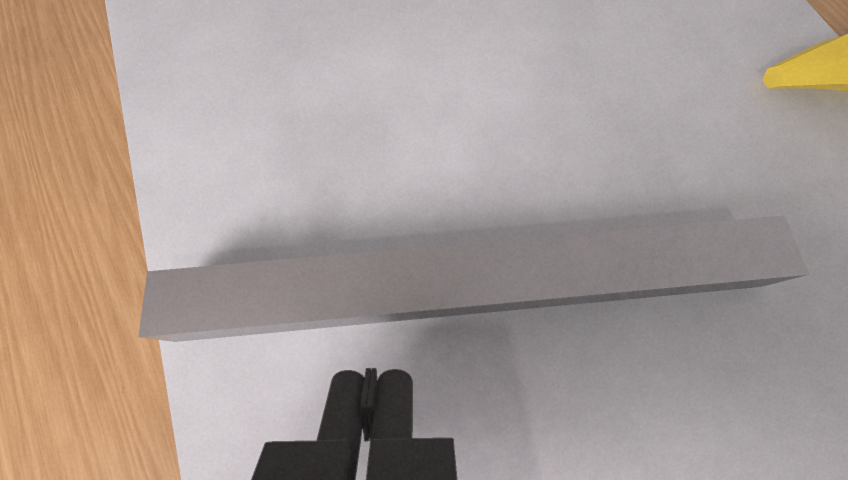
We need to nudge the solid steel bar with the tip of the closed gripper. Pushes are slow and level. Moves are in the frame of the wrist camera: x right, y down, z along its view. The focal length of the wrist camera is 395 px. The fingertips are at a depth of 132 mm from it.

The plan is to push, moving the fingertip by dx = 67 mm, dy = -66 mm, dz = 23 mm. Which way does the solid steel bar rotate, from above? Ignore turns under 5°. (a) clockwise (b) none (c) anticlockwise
b

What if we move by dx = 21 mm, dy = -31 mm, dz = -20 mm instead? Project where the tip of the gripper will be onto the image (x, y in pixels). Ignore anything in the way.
(439, 300)

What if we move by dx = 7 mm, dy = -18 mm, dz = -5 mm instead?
(392, 333)

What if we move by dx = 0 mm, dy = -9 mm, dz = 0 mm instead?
(372, 357)
